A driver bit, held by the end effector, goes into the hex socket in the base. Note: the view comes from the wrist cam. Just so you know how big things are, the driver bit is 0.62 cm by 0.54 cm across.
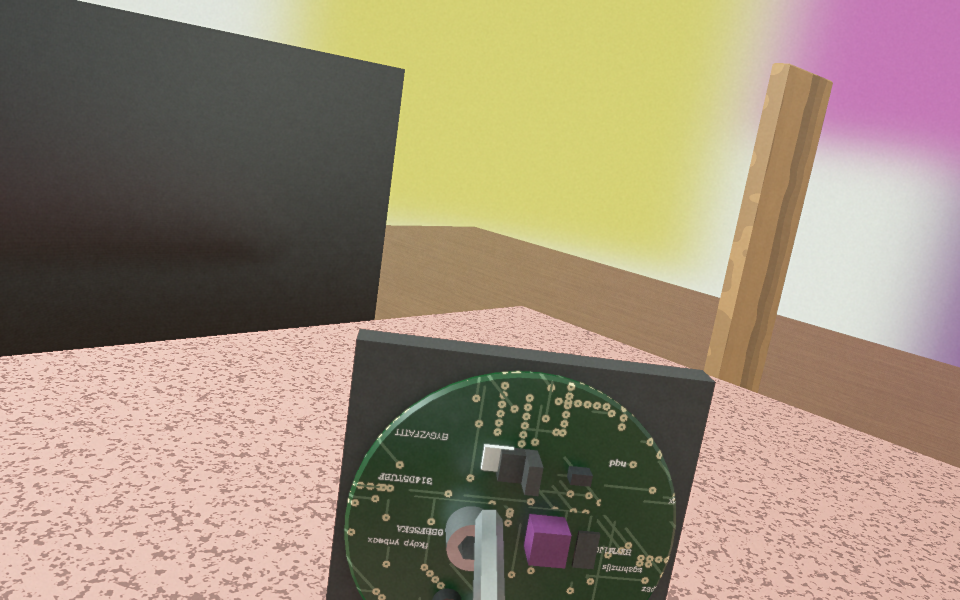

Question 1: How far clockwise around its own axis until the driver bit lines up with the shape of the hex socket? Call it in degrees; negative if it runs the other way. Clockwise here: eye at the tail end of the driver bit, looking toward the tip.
9
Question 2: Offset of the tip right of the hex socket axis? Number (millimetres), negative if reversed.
4.7
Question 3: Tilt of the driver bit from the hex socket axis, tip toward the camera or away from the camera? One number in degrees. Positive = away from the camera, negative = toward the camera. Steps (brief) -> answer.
Tip at [489, 519]
20 mm back along its center line: [489, 581]
If it were straight, that would be at [497, 571]
The difference has a component of 9.7 px away from the camera
At about 4.36 px/mm, that's 9.7 / 4.36 = 2.2 mm
Its tail end leans asin(2.2 / 20) = 6° that way, so its tip points toward the camera
=> -6
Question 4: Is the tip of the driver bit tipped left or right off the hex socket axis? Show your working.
Tip at [489, 519]
20 mm back along its center line: [489, 581]
If it were straight, that would be at [497, 571]
The difference has a component of 9.5 px left
At about 4.96 px/mm, that's 9.5 / 4.96 = 1.9 mm
Its tail end leans asin(1.9 / 20) = 5° that way, so its tip points right
=> right
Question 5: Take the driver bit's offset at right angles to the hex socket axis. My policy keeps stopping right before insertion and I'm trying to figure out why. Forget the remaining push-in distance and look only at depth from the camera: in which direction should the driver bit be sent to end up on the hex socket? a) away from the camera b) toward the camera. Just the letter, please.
a
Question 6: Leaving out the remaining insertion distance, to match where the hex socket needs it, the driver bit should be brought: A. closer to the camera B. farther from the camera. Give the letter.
B
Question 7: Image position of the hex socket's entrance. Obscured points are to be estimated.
[472, 548]
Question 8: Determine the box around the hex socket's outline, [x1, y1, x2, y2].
[458, 535, 486, 560]
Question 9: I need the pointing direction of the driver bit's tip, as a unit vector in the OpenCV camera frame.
[0.00, -0.35, 0.94]
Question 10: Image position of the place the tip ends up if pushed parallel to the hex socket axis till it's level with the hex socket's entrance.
[488, 513]
